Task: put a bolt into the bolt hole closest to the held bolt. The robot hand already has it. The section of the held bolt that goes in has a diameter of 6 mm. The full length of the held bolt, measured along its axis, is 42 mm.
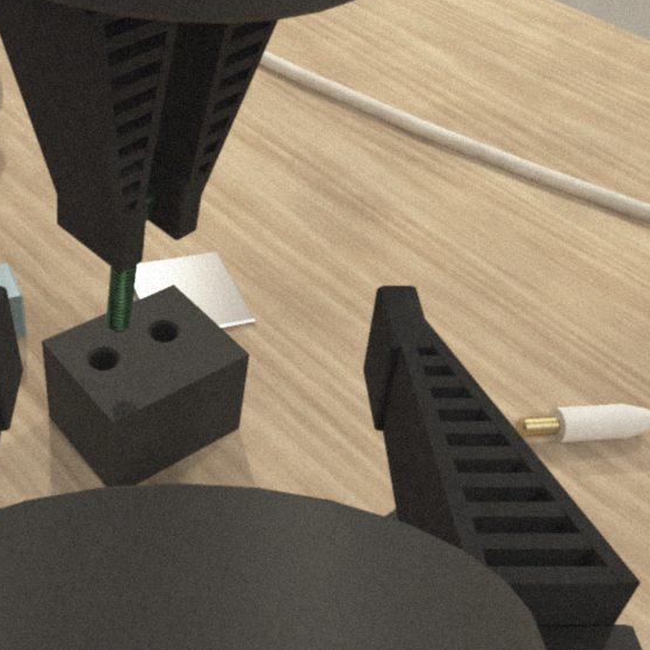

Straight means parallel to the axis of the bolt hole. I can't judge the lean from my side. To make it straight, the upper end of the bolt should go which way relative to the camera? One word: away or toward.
away

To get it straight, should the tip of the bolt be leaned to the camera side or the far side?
Lean it 9° to the camera side.

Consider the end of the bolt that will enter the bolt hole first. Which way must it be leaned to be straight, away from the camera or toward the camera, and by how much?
Toward the camera, 9°

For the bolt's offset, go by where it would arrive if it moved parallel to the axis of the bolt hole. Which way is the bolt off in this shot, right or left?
It's off to the right.

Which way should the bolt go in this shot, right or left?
It should go left.

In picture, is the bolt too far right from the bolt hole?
Yes

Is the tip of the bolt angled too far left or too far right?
Too far left
